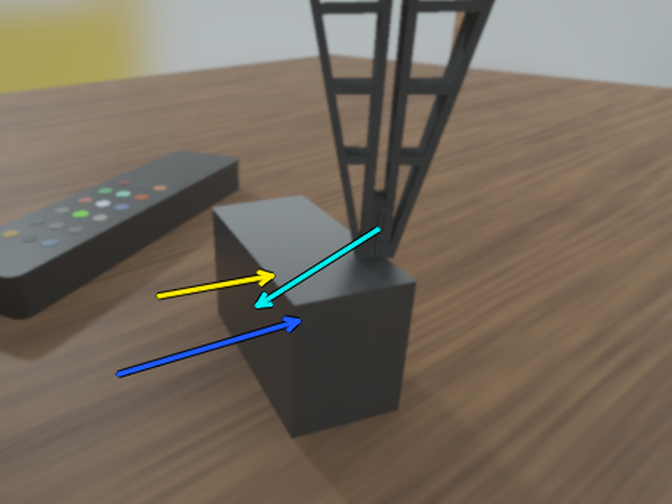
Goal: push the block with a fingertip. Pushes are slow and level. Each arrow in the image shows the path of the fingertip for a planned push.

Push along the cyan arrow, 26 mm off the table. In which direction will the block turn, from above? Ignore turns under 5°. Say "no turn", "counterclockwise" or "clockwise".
counterclockwise
